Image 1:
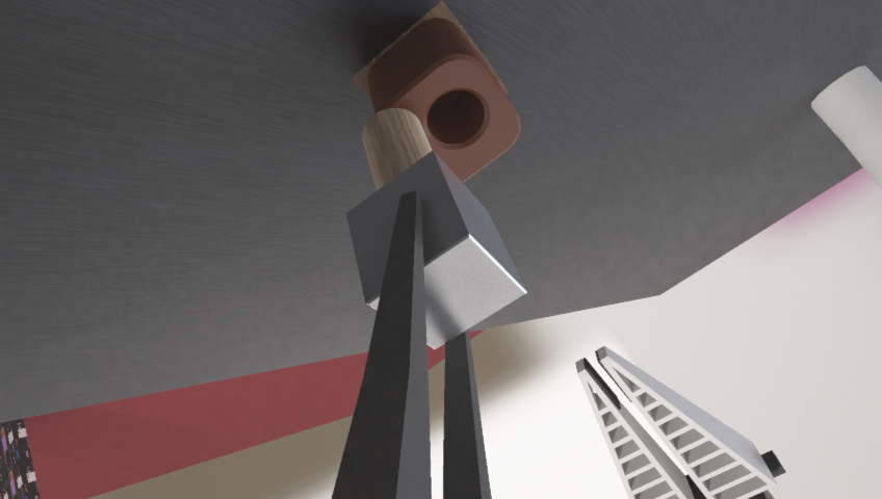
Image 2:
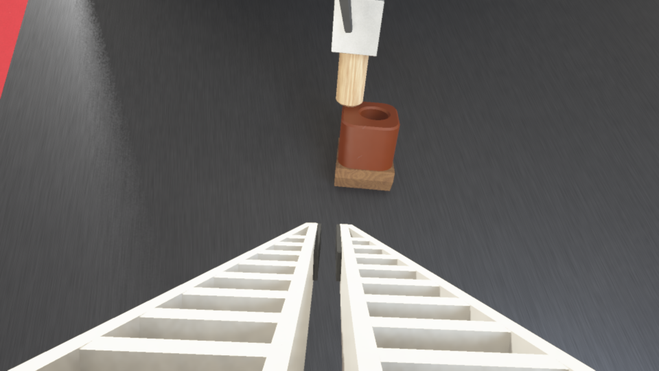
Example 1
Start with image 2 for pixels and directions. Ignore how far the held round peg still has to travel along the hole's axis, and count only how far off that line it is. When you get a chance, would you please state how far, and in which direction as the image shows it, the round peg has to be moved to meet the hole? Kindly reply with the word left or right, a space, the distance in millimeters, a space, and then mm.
right 21.3 mm
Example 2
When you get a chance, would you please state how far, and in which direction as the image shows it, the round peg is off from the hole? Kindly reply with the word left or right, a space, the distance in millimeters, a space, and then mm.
left 21.3 mm
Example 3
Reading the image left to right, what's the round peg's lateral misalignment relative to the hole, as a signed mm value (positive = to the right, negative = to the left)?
-21.3 mm
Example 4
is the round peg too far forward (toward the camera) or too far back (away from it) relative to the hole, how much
too far back, 12.8 mm
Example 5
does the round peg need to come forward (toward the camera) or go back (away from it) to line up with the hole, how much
forward, 12.8 mm
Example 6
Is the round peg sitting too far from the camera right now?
Yes
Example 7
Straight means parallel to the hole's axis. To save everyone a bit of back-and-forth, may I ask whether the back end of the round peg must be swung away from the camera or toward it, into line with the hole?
Away
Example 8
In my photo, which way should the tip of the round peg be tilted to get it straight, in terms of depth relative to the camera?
Toward the camera
